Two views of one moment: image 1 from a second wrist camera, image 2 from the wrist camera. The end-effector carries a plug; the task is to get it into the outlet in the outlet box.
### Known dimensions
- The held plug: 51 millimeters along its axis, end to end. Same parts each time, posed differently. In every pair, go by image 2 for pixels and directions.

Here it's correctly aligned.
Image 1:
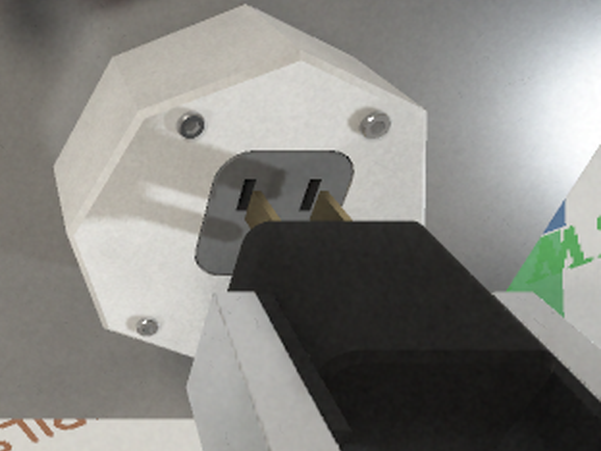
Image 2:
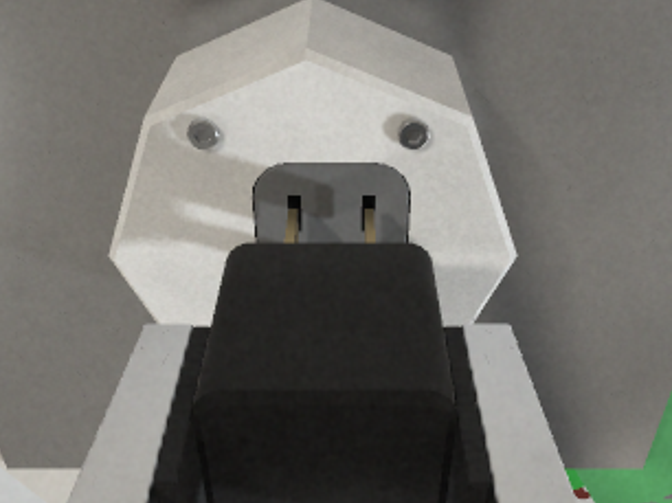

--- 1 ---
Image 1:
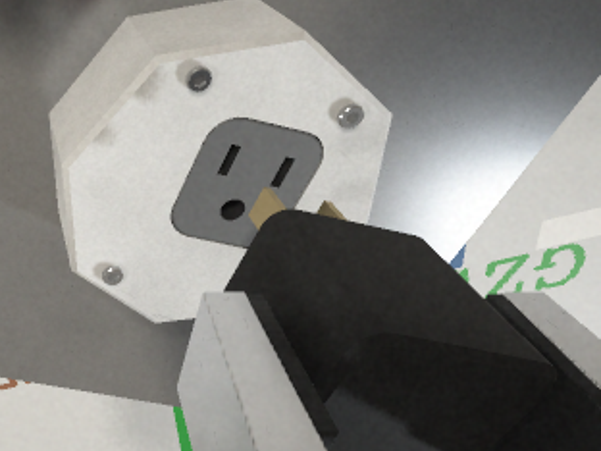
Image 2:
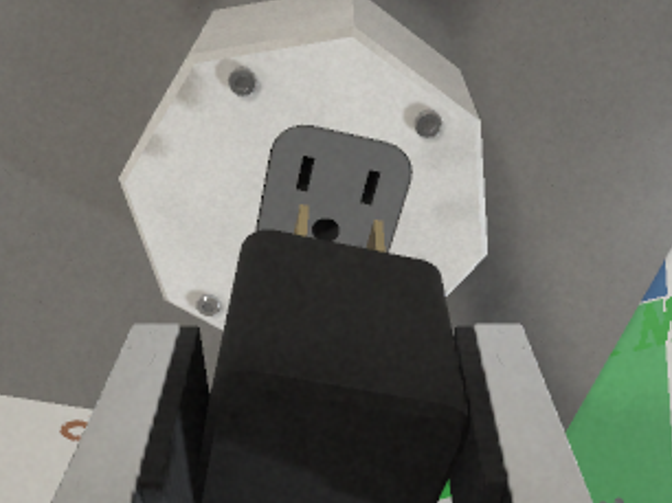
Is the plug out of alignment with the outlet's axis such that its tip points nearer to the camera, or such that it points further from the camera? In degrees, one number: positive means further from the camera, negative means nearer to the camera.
0

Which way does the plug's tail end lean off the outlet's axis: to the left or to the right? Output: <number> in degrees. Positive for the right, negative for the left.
0

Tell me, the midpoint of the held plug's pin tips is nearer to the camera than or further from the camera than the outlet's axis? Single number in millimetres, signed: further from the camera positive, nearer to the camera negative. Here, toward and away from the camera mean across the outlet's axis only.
-0.1
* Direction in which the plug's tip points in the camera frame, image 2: [0.00, -0.60, 0.80]

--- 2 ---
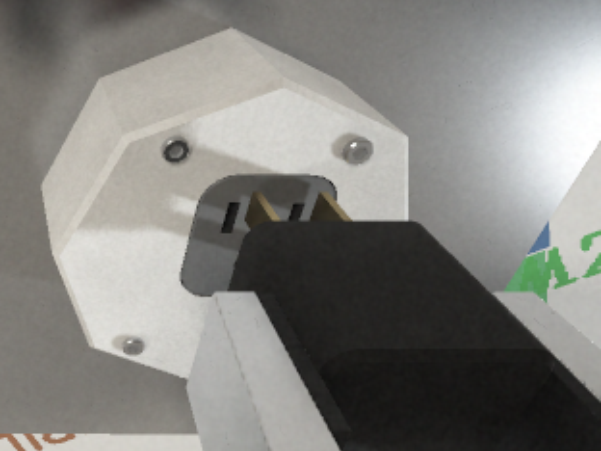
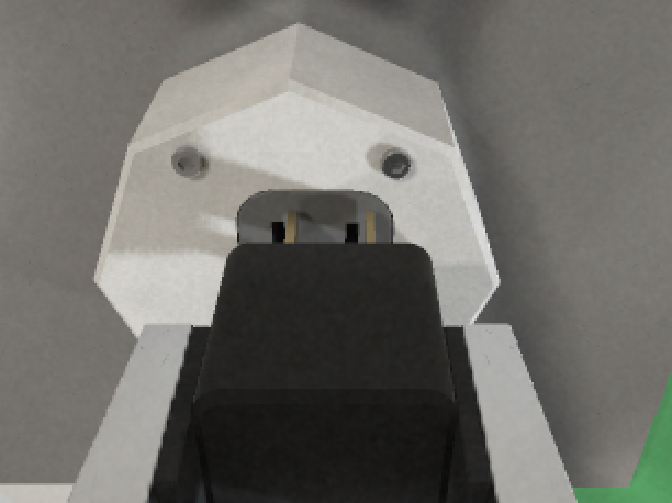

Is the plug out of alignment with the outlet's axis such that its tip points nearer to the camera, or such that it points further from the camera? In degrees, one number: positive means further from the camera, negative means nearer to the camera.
0

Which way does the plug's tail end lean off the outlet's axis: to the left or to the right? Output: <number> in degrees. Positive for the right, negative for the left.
0

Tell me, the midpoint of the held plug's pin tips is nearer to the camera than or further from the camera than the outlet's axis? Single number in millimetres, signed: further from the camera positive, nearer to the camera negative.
-4.0
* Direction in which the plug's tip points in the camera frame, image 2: [0.00, -0.62, 0.79]

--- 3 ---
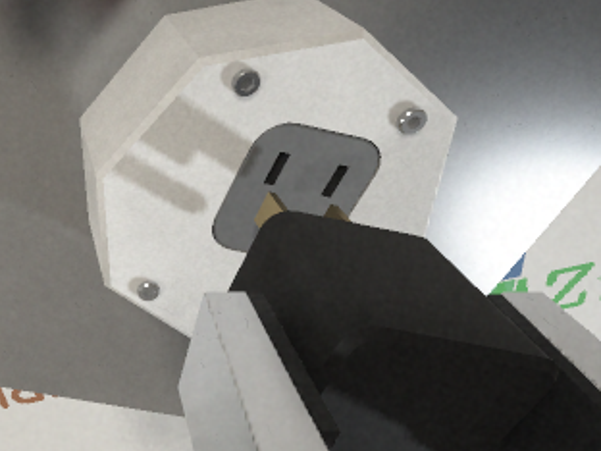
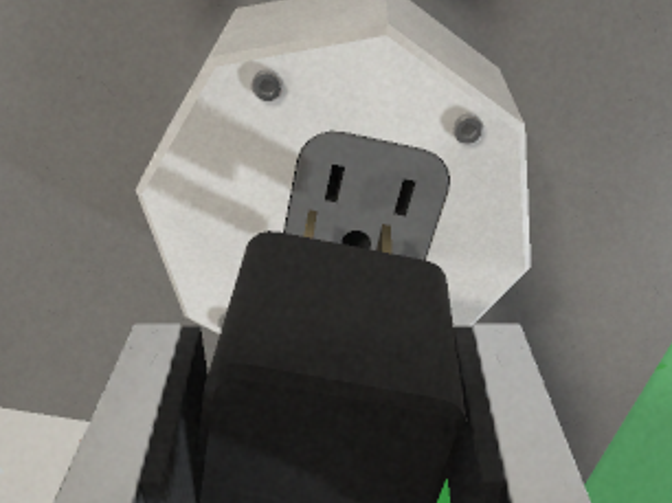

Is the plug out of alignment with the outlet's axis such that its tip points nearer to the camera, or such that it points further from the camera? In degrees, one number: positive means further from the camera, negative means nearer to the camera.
2

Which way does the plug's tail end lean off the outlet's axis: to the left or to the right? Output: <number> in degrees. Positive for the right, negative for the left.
-1

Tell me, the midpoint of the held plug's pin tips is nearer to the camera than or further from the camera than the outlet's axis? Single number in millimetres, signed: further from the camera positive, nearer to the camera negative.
4.0
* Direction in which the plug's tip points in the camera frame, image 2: [0.04, -0.58, 0.82]

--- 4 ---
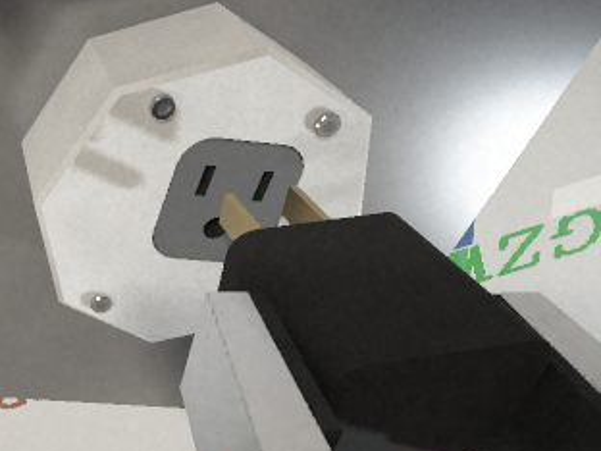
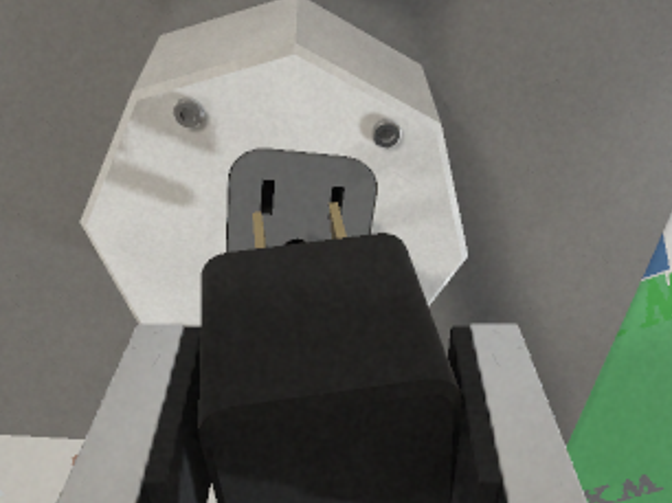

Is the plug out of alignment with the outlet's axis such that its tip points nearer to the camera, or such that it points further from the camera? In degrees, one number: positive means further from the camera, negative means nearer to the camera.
0

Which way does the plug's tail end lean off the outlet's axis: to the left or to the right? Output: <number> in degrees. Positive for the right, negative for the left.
6

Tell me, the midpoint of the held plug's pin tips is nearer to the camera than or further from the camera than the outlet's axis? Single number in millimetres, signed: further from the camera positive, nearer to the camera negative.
-2.6
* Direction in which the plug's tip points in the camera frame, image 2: [-0.14, -0.63, 0.77]
